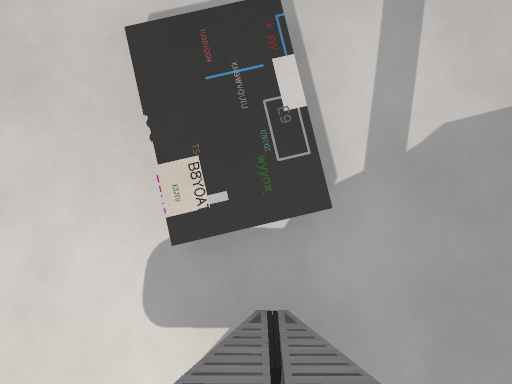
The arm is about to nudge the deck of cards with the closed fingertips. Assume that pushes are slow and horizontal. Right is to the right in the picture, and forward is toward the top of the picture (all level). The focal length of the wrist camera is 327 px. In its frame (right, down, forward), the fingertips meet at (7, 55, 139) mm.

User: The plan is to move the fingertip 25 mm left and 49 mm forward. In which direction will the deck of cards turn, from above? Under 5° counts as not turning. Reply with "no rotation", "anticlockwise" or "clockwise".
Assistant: clockwise

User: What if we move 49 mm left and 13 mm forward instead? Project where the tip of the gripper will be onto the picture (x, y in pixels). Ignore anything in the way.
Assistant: (157, 290)
